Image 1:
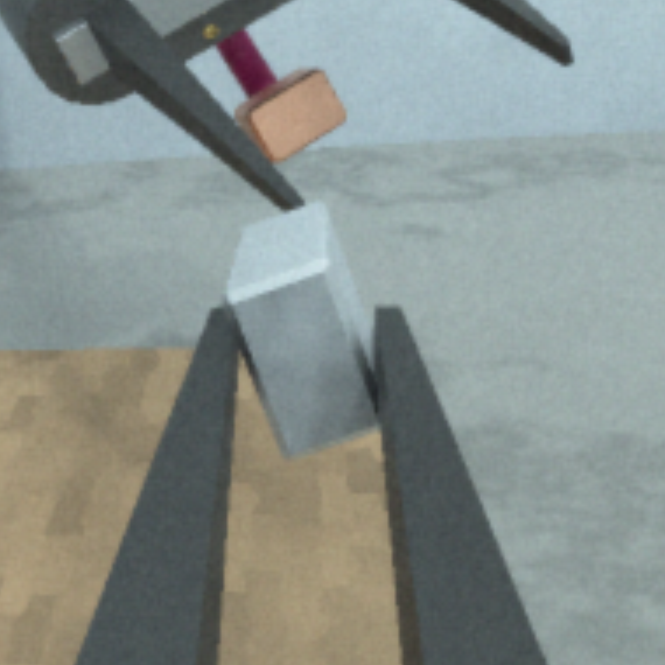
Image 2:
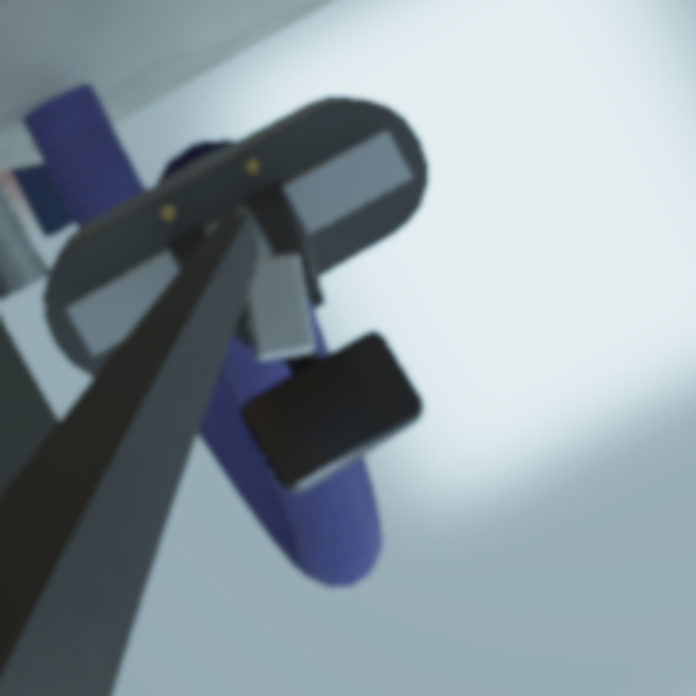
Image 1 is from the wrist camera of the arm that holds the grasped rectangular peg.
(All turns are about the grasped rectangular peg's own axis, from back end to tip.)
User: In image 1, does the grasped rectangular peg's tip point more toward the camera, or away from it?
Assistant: Away

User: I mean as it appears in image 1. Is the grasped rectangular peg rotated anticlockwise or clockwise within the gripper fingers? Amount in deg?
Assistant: Anticlockwise, 20 degrees

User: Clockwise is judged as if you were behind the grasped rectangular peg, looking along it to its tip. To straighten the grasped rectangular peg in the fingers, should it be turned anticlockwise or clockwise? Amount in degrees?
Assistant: Clockwise, 20 degrees
